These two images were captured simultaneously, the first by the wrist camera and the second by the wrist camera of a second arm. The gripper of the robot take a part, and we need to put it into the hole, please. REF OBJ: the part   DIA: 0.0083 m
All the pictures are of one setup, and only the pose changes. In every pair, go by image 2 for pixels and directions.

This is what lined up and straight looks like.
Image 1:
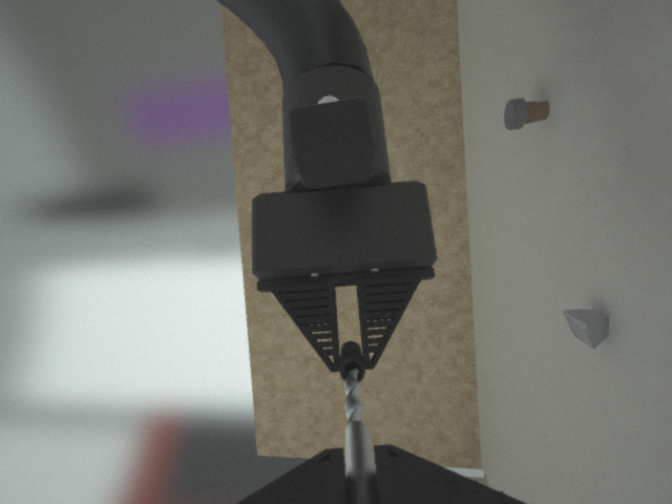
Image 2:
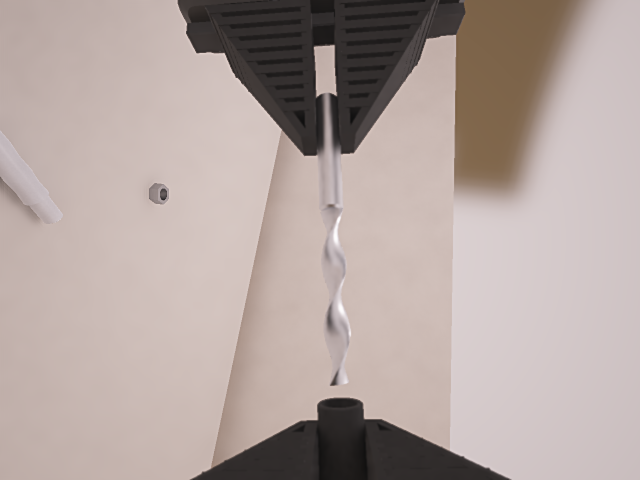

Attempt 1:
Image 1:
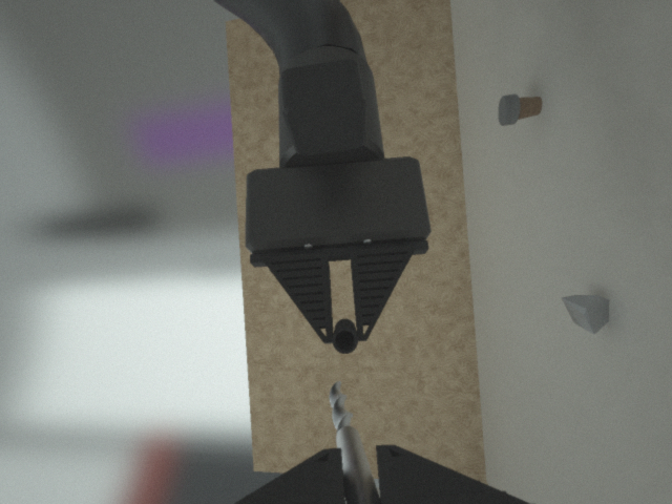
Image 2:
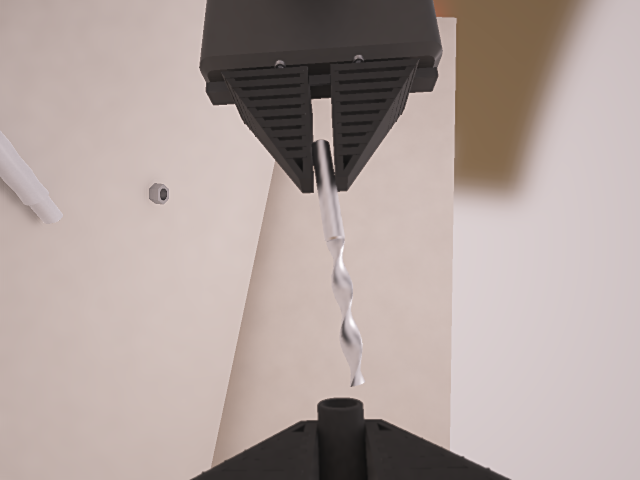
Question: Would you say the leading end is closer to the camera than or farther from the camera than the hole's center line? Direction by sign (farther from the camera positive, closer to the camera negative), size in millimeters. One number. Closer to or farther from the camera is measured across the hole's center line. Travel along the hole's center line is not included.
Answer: 23.3
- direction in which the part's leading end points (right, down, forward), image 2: [0.14, 0.96, -0.23]

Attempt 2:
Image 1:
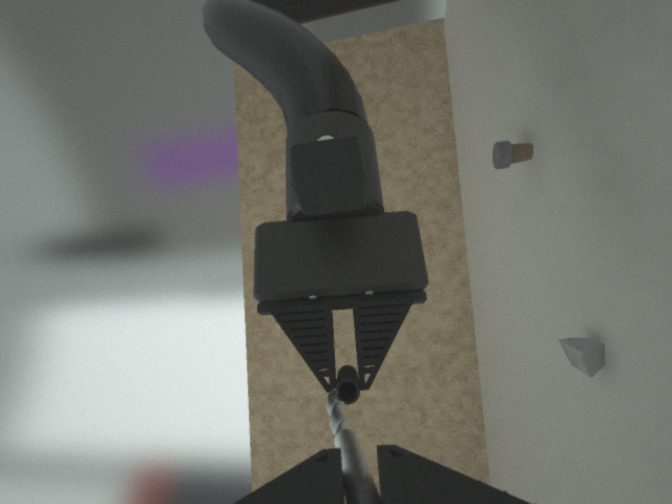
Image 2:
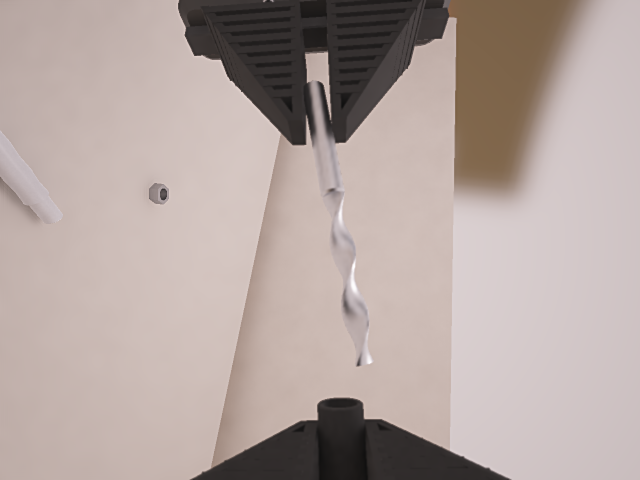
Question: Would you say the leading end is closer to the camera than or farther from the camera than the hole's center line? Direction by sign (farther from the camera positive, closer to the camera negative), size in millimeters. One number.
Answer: -1.2
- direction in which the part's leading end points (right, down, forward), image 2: [0.16, 0.95, -0.25]
